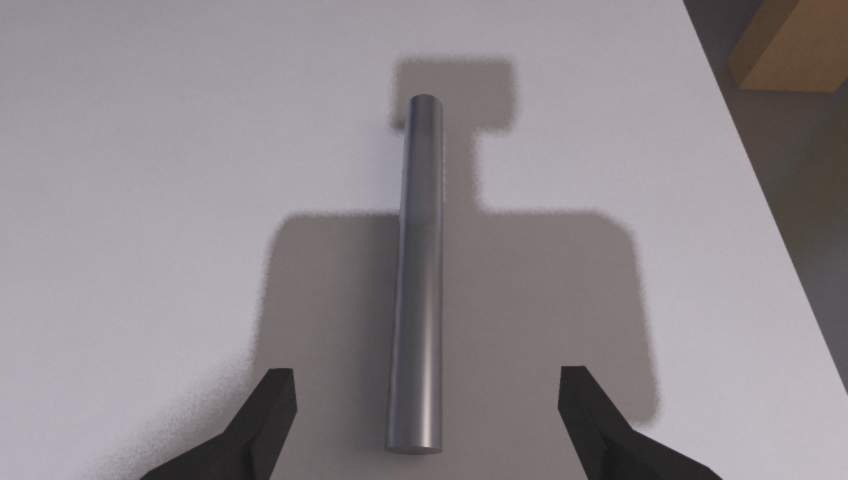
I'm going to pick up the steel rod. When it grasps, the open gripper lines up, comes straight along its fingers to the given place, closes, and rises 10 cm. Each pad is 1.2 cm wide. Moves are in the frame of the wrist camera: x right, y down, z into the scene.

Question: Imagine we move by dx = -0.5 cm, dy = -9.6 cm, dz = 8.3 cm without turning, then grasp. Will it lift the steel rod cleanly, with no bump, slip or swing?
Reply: No

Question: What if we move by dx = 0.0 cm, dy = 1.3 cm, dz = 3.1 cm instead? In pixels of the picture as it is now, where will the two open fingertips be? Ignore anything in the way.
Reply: (323, 399) and (529, 398)

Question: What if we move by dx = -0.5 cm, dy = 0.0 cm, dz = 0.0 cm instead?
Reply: (277, 389) and (540, 387)

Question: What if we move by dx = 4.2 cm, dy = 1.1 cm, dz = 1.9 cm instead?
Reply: (459, 405) and (685, 403)

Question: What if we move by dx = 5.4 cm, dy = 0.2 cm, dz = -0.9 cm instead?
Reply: (523, 409) and (811, 407)

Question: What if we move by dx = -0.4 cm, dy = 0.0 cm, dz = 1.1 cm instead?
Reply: (293, 376) and (532, 374)

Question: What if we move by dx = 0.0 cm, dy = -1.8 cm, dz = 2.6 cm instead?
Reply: (319, 301) and (534, 299)

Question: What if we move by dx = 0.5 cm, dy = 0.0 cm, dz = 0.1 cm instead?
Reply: (316, 388) and (577, 386)
